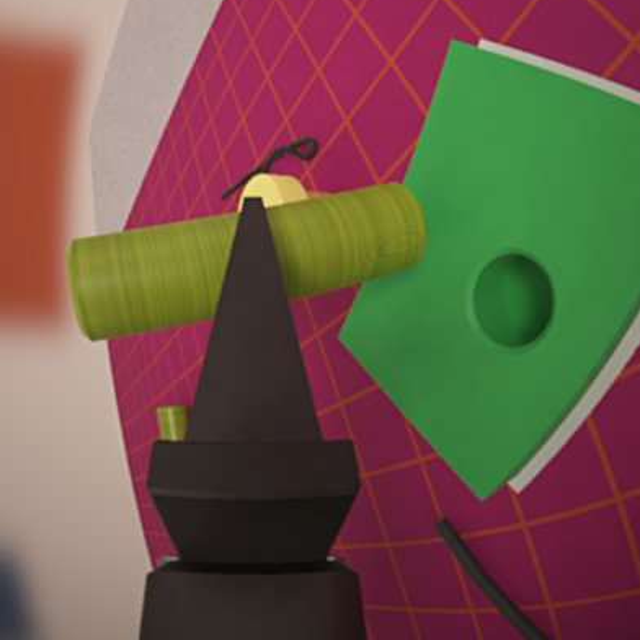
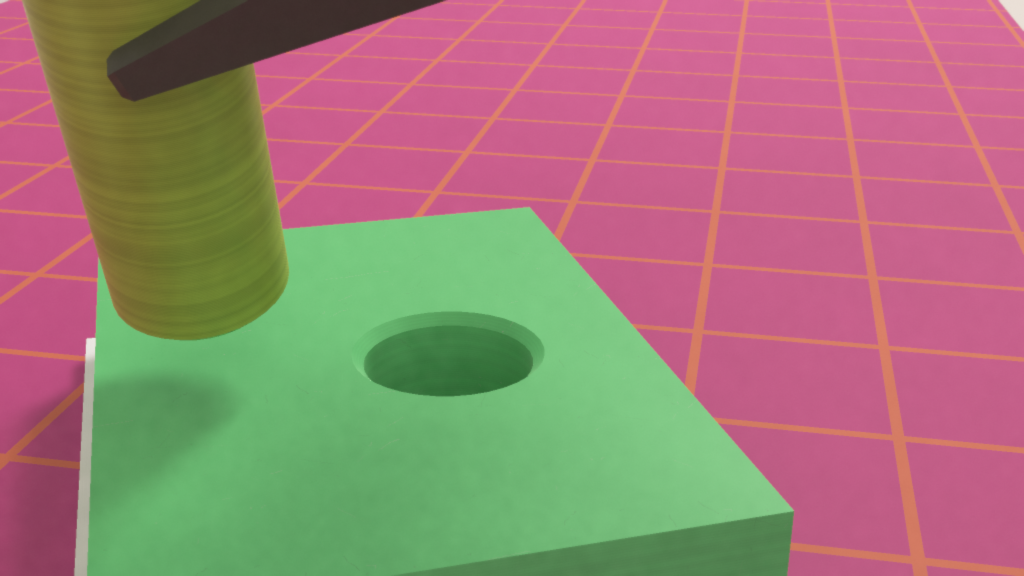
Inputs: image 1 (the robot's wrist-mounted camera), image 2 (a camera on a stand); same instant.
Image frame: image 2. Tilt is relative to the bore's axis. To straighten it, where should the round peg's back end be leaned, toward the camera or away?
It should be leaned away from the camera.
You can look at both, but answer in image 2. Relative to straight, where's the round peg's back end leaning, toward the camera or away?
It's leaning toward the camera.
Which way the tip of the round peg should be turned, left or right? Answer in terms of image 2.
It should be turned to the left.
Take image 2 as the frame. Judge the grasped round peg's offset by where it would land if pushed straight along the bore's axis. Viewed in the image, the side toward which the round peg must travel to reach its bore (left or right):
Right
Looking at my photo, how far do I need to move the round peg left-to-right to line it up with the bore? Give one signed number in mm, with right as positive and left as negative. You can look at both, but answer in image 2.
+41.3 mm
